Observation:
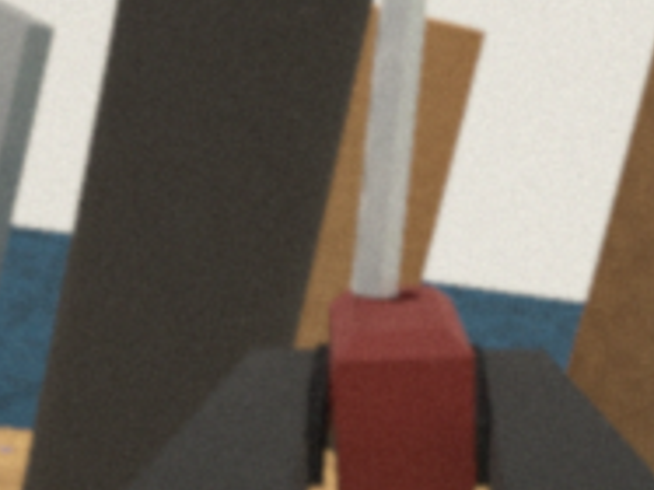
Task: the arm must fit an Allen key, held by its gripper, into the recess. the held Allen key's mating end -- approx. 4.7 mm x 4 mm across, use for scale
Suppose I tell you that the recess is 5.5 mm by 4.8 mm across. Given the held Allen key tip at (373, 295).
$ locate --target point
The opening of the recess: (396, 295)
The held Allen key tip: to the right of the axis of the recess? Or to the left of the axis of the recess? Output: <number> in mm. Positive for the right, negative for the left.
-2.3
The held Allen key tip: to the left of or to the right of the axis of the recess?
Left
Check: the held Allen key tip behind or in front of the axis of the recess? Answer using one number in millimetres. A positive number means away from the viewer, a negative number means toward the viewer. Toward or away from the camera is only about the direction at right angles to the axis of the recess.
-1.2
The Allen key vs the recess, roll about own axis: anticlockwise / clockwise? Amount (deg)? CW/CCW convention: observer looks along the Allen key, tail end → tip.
Unclear from this view: probably between 12.0 degrees clockwise and 23.0 degrees anticlockwise. I'd look again from closer, or from another side.
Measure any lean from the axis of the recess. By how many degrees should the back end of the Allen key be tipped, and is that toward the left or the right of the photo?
6.4°, toward the left.
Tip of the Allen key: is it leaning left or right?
Left.
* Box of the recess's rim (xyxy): [371, 289, 420, 302]
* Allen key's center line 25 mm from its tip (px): (399, 42)
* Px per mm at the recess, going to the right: 10.1
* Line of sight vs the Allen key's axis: 79.3 degrees
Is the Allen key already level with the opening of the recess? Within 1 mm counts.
Yes
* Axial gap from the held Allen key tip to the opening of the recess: 0.4 mm
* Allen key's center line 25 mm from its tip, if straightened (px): (370, 41)
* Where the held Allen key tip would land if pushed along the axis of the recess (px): (373, 299)
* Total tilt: 7.2 degrees
